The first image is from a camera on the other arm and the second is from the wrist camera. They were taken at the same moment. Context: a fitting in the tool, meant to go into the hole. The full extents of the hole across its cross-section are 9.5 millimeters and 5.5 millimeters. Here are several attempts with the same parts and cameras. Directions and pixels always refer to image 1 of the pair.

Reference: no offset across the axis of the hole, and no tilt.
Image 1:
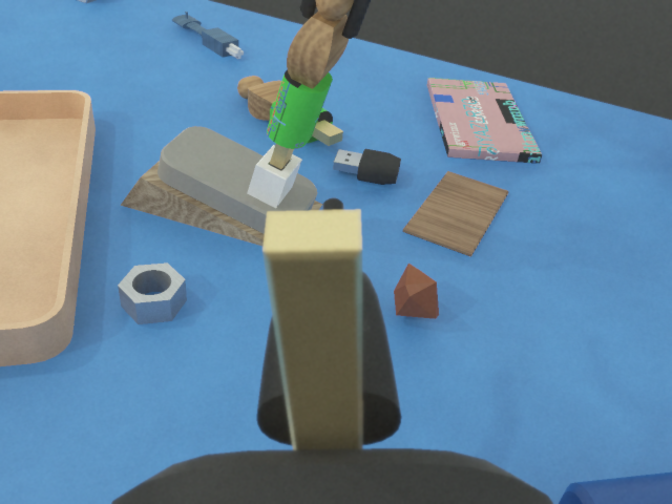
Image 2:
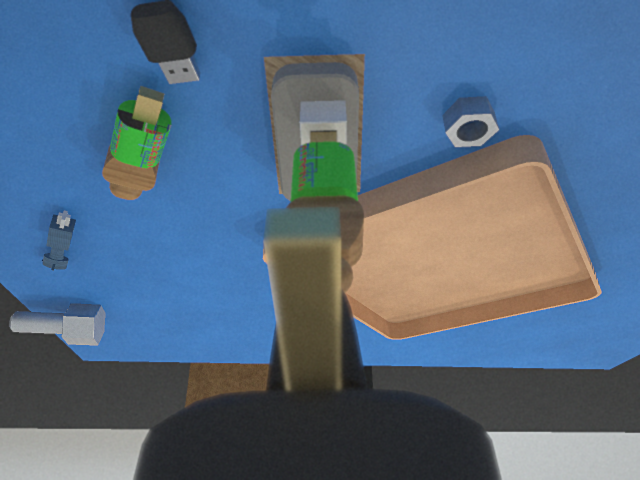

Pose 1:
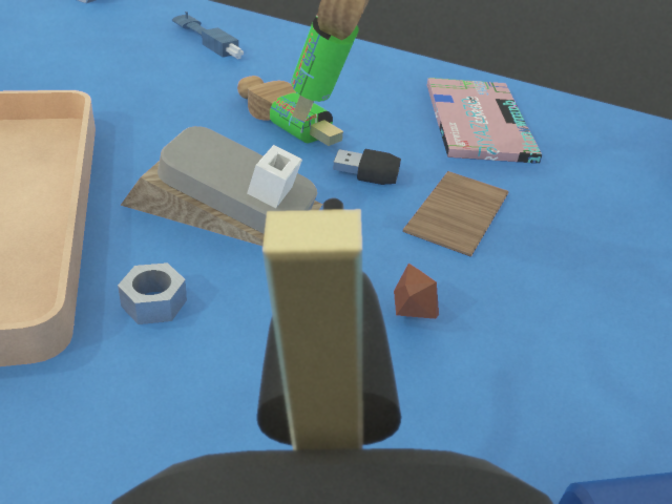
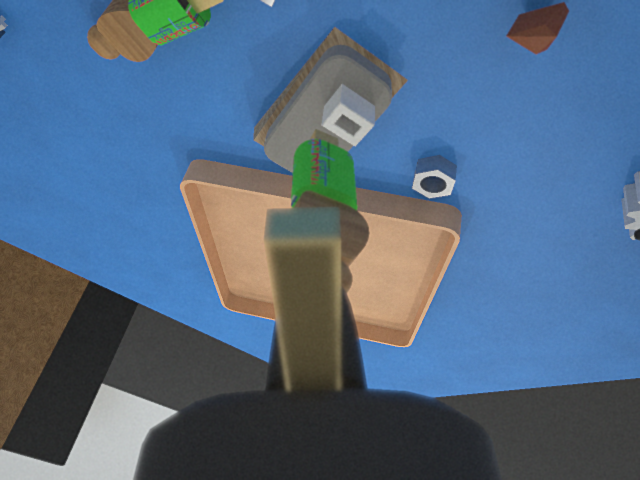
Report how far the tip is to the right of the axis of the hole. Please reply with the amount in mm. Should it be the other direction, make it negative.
+1.7

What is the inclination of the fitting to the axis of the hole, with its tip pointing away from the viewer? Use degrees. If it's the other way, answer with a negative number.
+4
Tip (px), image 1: (301,112)
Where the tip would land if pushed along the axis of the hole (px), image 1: (288,149)
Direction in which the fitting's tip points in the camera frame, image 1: [-0.35, 0.63, 0.70]
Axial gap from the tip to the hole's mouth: 17.6 mm

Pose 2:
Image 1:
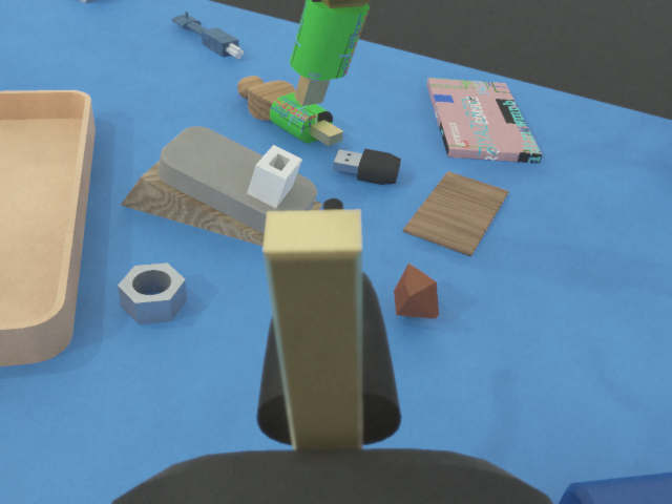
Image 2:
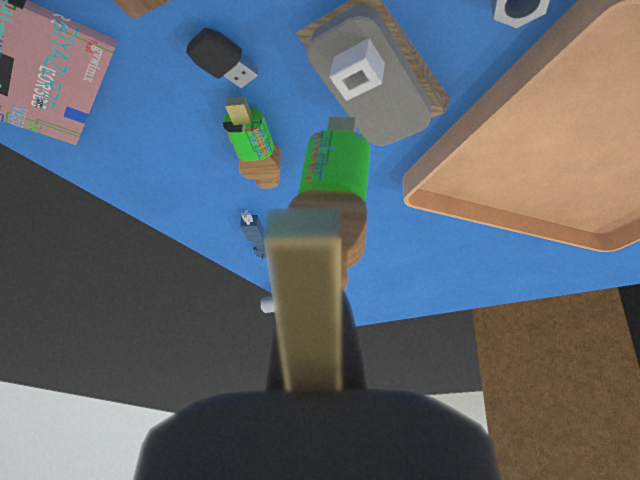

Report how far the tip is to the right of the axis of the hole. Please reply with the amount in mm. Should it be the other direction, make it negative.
+2.5

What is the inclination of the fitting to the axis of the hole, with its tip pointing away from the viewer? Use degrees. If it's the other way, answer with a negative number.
+2
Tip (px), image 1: (308,100)
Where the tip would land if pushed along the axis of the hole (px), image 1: (285,165)
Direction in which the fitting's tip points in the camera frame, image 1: [-0.29, 0.68, 0.68]
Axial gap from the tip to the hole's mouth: 29.8 mm

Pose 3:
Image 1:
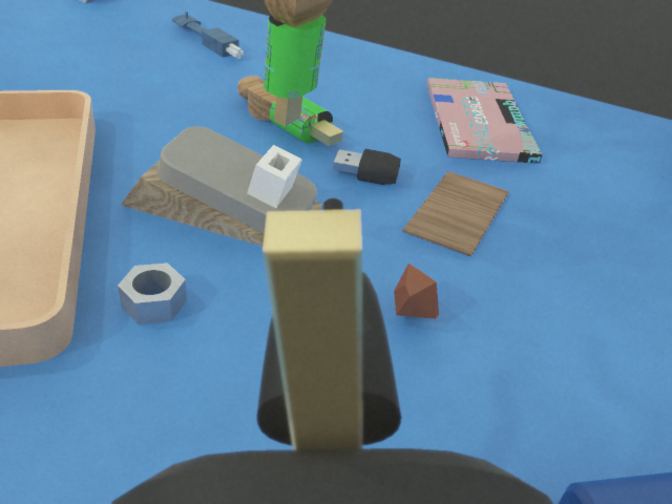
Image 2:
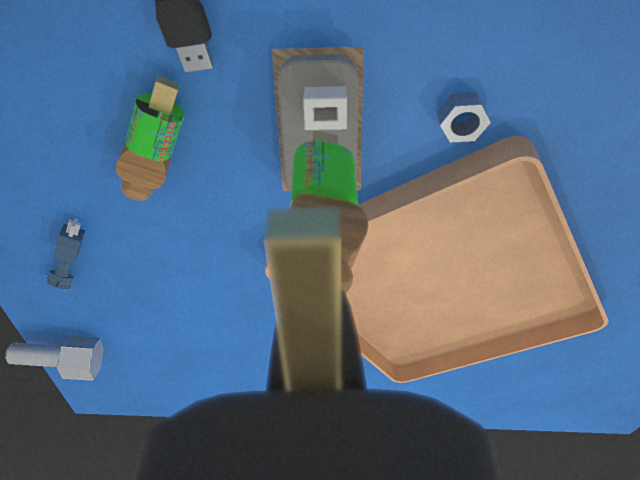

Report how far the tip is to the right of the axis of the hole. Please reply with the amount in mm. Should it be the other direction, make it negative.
-2.4

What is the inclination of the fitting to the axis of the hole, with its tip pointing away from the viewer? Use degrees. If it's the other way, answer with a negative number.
-2
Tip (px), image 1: (287,119)
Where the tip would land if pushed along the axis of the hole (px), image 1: (274,157)
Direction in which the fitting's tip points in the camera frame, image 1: [-0.14, 0.76, 0.64]
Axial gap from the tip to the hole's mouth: 17.9 mm
